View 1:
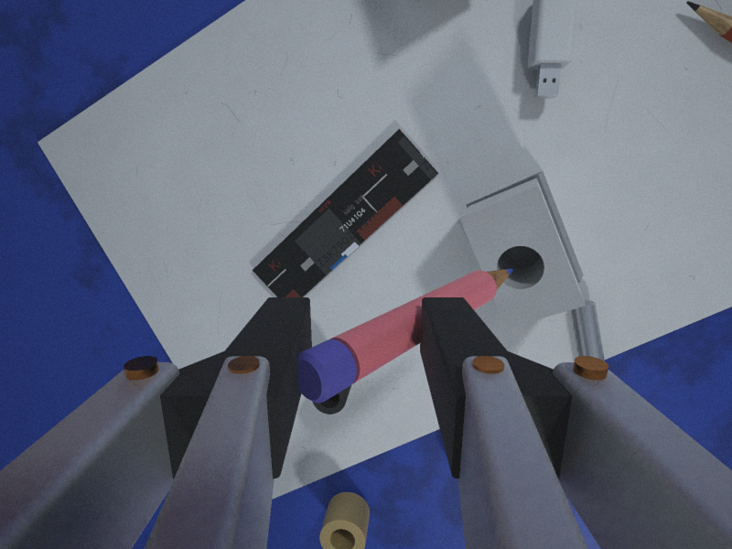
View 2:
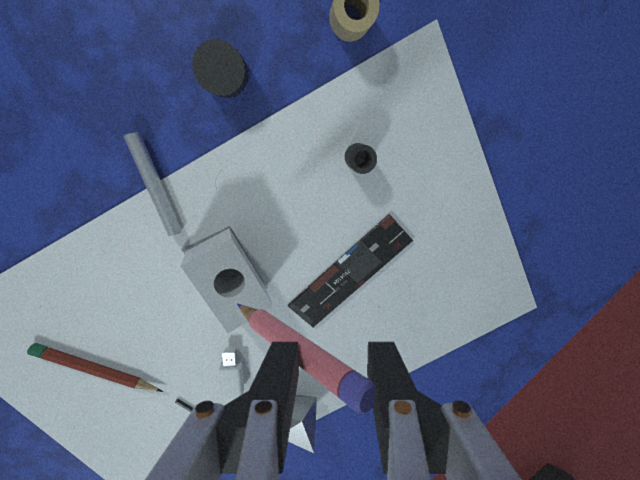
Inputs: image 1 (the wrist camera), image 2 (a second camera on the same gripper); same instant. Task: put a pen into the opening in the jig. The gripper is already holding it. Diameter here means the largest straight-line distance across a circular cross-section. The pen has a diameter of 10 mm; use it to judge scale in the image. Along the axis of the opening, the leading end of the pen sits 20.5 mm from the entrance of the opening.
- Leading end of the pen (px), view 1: (511, 270)
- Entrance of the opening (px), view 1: (520, 267)
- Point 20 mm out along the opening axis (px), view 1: (519, 283)
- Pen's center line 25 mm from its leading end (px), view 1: (476, 288)
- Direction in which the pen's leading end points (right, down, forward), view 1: [0.65, -0.23, 0.73]
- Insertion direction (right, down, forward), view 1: [0.33, -0.28, 0.90]
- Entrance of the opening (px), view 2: (229, 283)
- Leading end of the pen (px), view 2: (237, 304)
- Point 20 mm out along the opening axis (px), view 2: (231, 296)
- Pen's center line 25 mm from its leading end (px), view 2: (261, 321)
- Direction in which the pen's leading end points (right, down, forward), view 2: [-0.65, -0.17, 0.74]
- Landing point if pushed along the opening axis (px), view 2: (235, 290)
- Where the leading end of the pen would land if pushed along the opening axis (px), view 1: (513, 255)

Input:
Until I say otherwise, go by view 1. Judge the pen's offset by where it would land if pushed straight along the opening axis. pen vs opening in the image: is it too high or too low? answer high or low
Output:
high

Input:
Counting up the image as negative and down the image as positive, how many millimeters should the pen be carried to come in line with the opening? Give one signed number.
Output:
+4.6 mm

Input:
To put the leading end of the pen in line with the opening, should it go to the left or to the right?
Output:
Right

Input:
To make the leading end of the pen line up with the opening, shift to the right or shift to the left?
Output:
Right

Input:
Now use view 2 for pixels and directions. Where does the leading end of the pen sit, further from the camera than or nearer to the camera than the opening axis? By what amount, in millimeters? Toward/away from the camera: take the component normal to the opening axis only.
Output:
Further, 4.8 mm

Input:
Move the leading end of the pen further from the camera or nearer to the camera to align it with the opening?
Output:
Nearer
